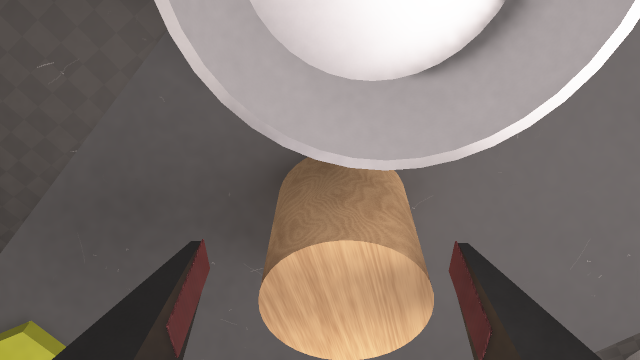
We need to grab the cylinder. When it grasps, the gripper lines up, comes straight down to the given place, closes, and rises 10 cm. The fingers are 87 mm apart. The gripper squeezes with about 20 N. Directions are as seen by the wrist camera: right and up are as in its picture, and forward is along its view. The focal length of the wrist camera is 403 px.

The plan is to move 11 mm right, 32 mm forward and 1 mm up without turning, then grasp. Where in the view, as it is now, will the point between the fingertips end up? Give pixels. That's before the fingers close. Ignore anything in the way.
(352, 238)

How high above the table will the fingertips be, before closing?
26 mm

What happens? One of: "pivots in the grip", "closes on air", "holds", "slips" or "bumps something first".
holds
